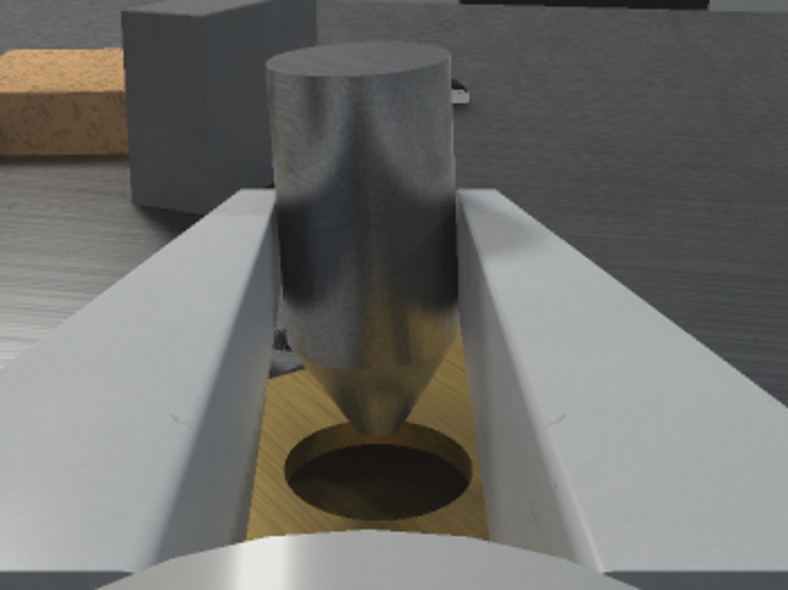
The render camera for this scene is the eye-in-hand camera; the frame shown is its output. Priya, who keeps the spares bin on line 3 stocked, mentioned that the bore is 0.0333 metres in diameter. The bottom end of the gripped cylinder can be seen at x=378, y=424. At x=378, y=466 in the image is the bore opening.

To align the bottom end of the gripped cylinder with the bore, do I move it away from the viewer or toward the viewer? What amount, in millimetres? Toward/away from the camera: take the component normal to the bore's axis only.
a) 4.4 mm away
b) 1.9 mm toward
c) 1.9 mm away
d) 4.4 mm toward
d
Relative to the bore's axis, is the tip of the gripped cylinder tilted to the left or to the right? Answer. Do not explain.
right
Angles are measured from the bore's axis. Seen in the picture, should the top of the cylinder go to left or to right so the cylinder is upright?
right
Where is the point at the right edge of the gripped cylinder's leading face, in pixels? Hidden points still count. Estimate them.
x=402, y=423
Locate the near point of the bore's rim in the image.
x=378, y=520
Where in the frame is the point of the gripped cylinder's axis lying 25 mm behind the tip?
x=370, y=294
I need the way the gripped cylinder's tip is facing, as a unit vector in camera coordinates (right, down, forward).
[0.05, 0.97, 0.26]
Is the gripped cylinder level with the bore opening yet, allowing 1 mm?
no
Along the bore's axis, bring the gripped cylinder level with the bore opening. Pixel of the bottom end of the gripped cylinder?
x=378, y=453
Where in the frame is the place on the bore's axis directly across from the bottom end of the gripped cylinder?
x=378, y=436
